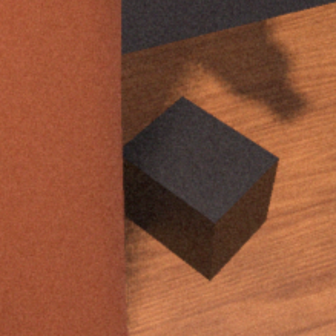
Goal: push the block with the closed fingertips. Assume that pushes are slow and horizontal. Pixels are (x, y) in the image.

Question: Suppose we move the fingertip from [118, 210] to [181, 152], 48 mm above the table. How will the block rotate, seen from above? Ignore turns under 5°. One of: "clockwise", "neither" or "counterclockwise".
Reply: clockwise
